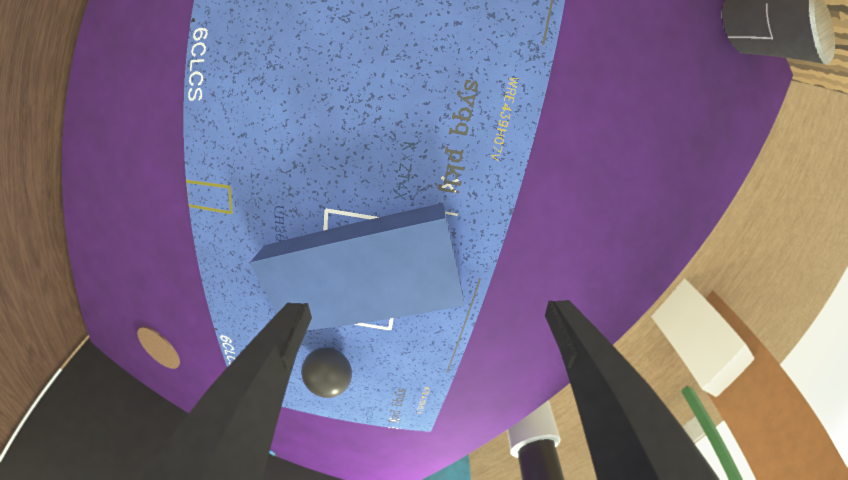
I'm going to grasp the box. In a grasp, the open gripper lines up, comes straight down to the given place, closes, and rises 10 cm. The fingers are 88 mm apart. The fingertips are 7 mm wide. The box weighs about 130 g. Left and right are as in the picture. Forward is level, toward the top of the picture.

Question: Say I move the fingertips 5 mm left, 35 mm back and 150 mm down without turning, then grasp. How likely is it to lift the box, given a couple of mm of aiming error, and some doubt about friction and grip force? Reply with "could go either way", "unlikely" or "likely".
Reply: unlikely

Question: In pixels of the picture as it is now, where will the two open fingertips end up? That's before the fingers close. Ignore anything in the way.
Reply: [367, 227] and [474, 225]

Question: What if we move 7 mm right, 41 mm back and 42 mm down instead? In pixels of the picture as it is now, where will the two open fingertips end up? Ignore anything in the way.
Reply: [359, 319] and [519, 317]

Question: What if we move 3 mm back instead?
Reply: [311, 315] and [544, 313]
